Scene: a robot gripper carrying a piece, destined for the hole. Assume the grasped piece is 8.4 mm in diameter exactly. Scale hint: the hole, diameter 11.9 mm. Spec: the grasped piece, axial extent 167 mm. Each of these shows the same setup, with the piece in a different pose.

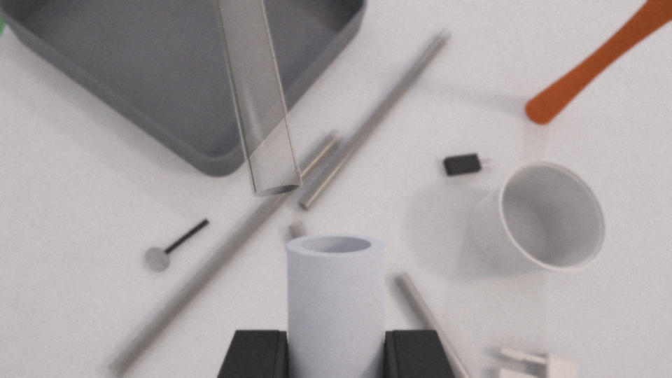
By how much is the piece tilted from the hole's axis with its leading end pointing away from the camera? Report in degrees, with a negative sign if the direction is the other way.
-16
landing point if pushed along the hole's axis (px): (278, 244)
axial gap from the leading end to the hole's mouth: 9.1 mm

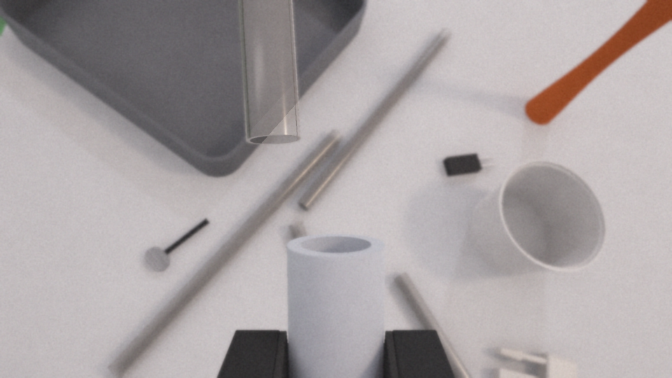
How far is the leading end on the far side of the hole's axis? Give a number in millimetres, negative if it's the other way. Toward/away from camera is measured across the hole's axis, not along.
-3.3
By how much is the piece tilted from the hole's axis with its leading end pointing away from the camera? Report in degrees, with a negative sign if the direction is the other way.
-9
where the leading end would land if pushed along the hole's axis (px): (275, 249)
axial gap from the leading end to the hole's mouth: 17.4 mm

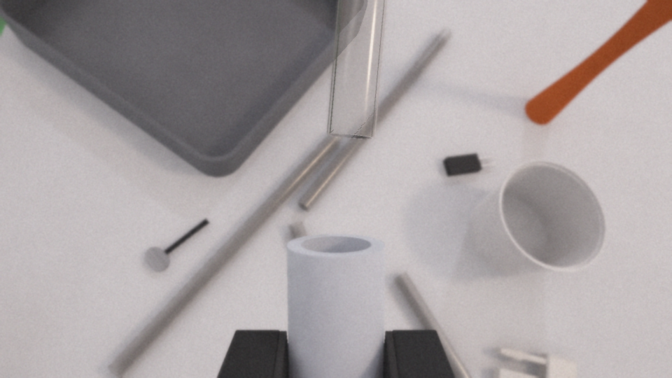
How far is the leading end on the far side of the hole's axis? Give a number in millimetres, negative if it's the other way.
4.0
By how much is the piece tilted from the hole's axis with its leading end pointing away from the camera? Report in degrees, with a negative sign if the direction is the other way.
-3
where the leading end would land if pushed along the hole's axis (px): (350, 238)
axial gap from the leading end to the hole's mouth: 18.0 mm
